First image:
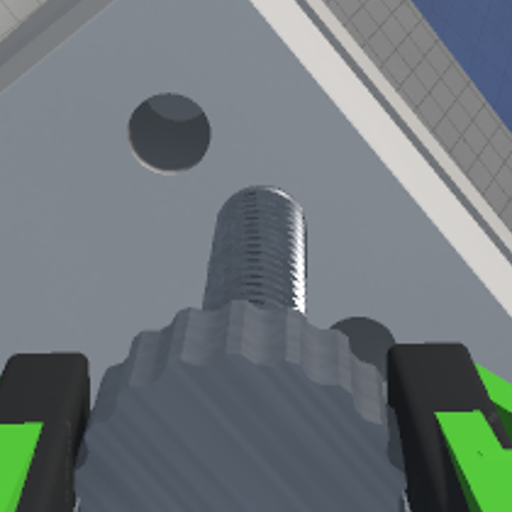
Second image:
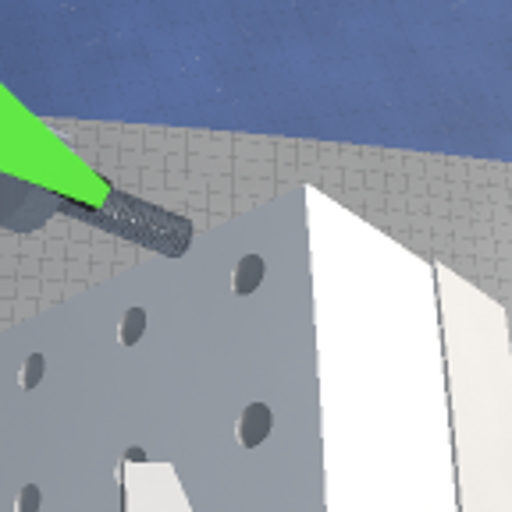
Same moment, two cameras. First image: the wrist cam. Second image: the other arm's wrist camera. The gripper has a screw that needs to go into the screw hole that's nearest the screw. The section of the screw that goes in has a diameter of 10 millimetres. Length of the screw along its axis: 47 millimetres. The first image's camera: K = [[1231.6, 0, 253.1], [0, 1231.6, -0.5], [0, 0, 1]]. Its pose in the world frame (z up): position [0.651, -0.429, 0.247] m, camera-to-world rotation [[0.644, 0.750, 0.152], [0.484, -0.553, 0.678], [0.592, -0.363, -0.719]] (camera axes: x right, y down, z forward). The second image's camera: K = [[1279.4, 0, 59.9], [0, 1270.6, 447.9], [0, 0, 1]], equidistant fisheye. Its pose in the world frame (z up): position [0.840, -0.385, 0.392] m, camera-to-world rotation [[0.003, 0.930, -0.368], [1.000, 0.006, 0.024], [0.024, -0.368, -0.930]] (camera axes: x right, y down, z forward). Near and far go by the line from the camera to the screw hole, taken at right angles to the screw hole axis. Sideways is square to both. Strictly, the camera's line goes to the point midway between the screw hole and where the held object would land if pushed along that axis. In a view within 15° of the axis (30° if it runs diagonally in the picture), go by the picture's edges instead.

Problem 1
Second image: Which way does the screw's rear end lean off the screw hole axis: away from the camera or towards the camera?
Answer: Away
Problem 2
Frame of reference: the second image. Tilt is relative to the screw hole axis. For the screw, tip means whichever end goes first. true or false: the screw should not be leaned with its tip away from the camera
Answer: false
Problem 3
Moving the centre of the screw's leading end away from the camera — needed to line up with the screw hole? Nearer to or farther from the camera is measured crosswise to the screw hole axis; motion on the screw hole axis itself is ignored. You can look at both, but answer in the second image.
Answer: Yes
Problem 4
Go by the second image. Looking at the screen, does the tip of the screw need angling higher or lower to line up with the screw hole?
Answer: Lower
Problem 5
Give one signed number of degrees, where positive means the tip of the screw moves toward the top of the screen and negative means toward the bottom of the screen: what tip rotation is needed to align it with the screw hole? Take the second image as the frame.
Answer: -4
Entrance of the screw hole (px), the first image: [168, 133]
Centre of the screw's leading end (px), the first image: [261, 225]
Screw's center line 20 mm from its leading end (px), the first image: [254, 316]
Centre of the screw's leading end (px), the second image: [180, 238]
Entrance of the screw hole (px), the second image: [247, 274]
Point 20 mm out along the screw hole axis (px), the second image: [193, 245]
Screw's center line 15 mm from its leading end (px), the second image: [130, 218]
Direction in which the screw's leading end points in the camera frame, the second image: [0.80, 0.21, 0.57]
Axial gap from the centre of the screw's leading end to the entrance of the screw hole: 34.4 mm
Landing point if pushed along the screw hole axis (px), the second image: [276, 290]
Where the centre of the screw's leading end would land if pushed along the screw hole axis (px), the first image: [257, 137]
